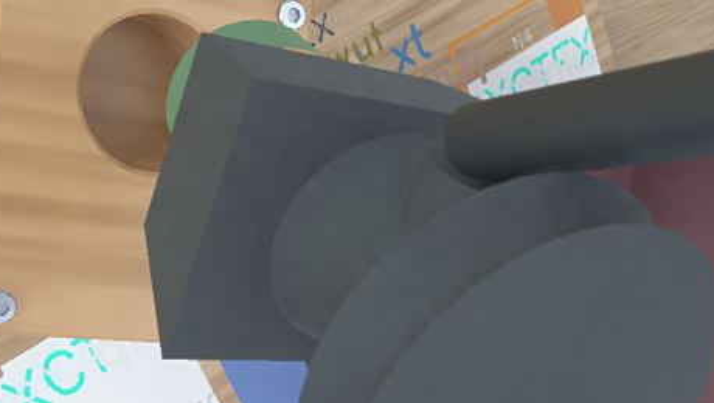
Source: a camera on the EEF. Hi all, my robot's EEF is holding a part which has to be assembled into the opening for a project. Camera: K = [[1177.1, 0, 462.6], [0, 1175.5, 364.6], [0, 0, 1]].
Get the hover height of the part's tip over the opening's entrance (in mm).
28 mm
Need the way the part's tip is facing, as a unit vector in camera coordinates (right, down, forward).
[-0.52, -0.58, 0.62]
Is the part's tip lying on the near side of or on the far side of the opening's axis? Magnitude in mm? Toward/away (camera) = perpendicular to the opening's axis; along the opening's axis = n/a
Far side, 4 mm
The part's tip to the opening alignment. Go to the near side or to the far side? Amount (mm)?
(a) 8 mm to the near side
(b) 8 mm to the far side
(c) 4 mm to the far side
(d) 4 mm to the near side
d
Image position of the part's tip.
(243, 96)
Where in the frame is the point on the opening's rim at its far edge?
(229, 100)
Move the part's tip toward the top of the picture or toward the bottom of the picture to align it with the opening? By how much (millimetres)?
Down, 1 mm
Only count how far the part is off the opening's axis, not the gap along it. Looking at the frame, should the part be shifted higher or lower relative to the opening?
Lower
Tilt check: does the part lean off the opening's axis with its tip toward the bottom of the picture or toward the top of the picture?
Up
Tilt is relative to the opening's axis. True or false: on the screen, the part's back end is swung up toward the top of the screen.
False
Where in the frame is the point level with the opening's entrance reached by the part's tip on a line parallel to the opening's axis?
(176, 90)
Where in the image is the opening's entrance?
(158, 94)
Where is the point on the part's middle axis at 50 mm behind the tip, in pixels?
(377, 241)
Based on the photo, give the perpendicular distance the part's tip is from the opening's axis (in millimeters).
4 mm
